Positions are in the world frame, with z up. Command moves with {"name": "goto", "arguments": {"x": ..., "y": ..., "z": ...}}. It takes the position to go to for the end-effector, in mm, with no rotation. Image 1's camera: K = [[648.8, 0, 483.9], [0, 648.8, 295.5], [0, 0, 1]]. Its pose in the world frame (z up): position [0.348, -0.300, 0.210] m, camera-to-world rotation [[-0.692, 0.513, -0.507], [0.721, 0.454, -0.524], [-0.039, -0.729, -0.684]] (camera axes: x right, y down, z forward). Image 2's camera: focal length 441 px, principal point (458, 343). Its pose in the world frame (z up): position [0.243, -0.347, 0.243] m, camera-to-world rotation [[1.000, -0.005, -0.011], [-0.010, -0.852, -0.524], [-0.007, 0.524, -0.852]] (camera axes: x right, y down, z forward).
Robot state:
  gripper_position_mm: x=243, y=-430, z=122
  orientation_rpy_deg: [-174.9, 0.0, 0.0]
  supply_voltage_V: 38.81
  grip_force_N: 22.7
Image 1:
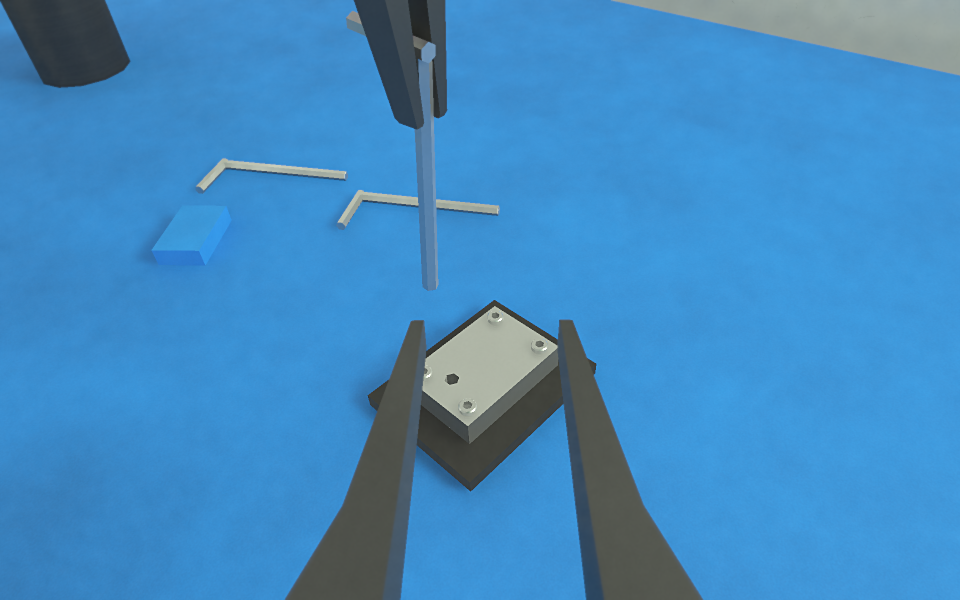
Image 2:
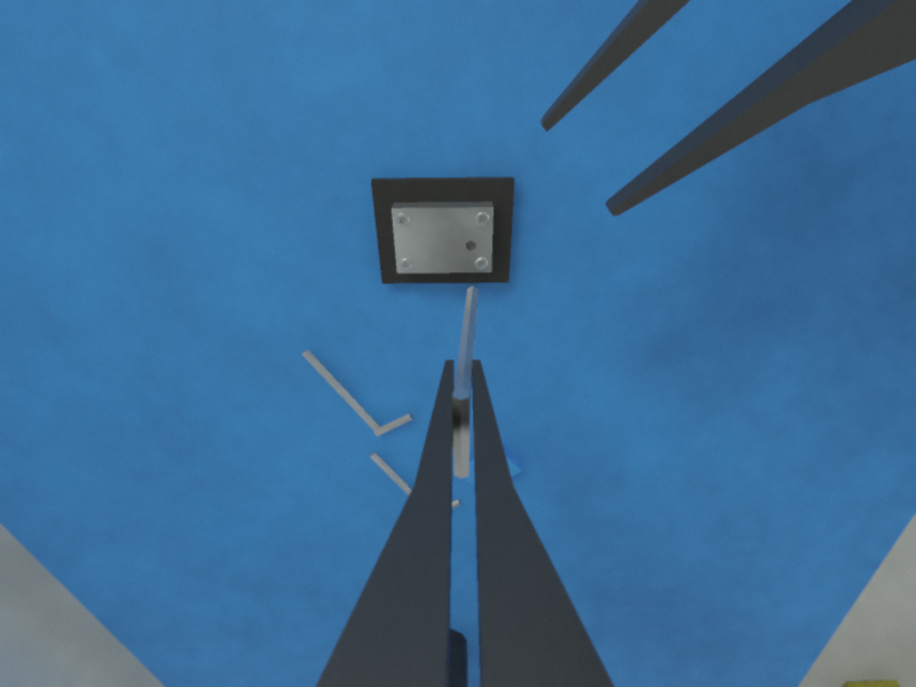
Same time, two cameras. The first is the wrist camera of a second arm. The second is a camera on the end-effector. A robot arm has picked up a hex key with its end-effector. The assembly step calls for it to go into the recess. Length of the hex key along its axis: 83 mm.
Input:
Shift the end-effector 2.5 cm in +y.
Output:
{"name": "goto", "arguments": {"x": 243, "y": -405, "z": 122}}
